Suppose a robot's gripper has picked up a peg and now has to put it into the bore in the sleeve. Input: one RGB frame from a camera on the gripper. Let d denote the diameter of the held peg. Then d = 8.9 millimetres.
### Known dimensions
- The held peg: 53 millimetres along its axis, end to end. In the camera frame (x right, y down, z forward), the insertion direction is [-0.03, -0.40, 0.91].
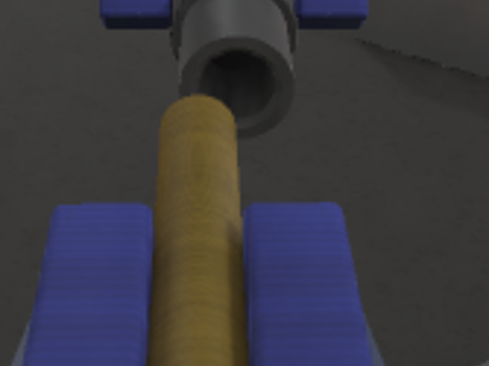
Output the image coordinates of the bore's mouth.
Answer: (236, 88)
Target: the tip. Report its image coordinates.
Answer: (197, 125)
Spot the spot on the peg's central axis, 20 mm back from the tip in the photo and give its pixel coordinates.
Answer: (197, 216)
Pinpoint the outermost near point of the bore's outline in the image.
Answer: (236, 54)
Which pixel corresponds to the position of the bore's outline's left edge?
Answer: (199, 89)
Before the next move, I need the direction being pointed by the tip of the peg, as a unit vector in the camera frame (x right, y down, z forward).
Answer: [-0.04, -0.40, 0.92]
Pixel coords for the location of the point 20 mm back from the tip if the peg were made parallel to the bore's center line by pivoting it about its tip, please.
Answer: (196, 216)
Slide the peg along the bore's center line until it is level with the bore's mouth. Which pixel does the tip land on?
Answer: (198, 90)
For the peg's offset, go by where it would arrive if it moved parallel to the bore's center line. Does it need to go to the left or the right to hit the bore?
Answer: right
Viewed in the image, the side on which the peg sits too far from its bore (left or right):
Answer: Left
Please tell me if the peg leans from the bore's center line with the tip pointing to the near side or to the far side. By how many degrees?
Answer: 0°
